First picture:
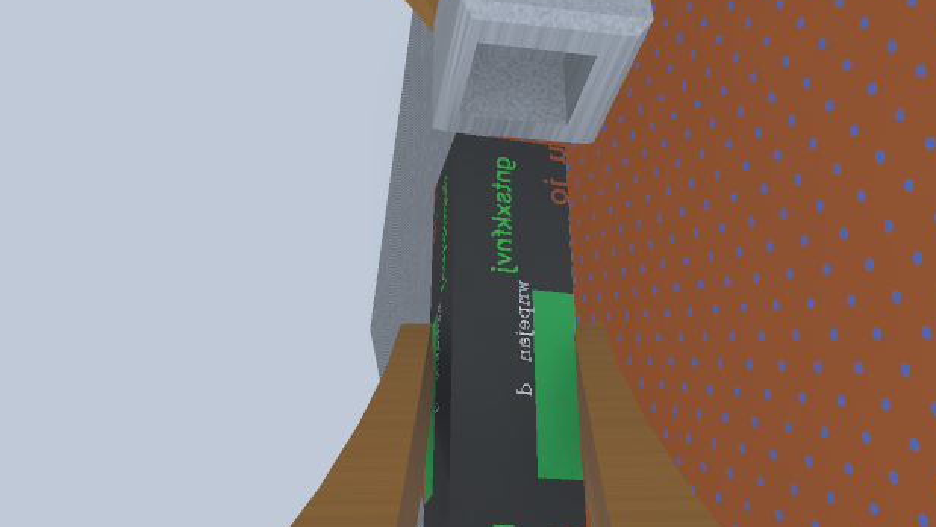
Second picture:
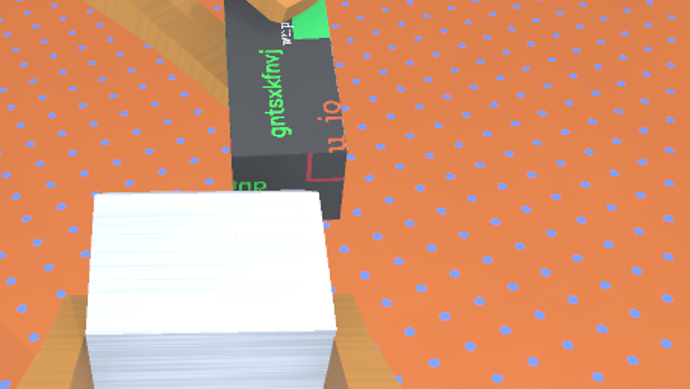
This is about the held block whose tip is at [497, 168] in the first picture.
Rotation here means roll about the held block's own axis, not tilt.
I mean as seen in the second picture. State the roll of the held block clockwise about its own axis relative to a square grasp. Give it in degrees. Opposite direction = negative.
-15
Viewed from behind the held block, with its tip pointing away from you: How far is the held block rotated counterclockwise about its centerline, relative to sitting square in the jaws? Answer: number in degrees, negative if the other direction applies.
-15
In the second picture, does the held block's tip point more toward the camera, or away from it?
toward
